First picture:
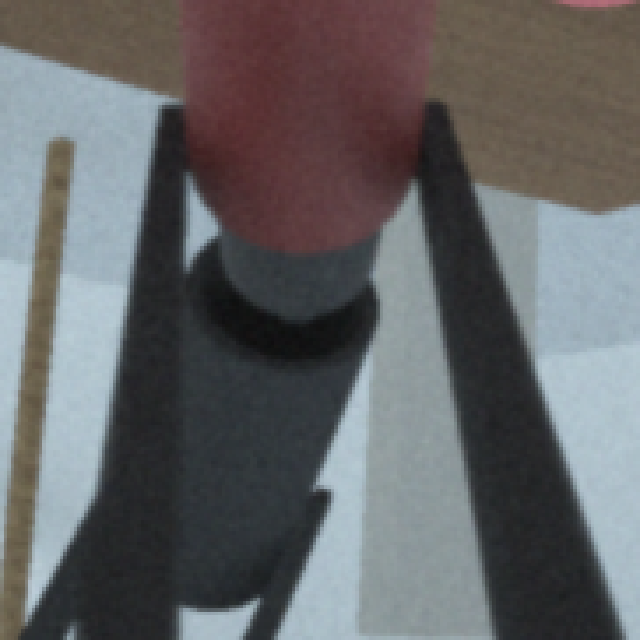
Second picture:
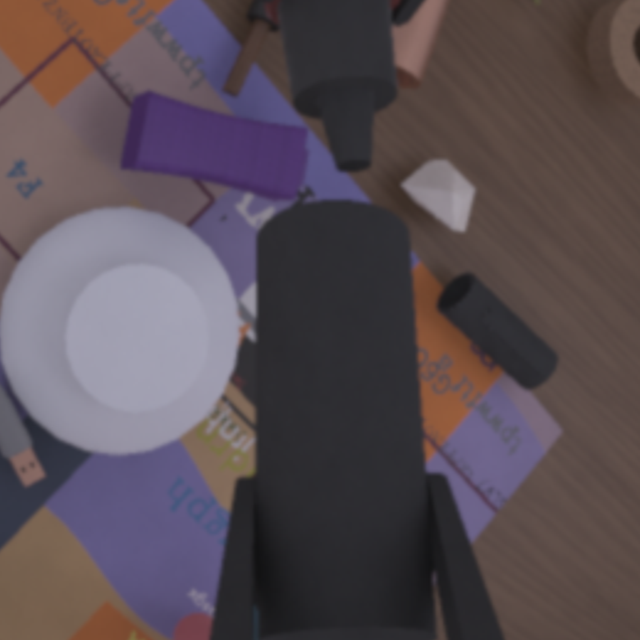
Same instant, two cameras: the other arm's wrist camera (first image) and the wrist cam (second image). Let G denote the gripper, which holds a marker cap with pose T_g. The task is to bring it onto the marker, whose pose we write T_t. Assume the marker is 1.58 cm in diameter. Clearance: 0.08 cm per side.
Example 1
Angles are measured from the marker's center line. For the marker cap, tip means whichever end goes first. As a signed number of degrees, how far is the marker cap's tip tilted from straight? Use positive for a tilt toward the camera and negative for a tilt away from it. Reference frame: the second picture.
-13°

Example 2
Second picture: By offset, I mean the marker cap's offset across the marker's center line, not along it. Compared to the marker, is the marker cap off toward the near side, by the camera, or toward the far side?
Toward the far side, 4 mm.

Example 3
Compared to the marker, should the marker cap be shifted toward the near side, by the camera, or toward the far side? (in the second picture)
Toward the near side, 4 mm.

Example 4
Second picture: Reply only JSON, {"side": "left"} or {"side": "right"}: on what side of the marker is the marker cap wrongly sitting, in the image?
{"side": "left"}

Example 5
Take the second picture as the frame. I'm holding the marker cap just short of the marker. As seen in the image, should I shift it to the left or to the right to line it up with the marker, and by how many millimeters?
To the right, 4 mm

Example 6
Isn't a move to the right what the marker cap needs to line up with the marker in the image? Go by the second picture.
Yes

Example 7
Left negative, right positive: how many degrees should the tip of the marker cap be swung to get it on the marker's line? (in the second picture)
-4°
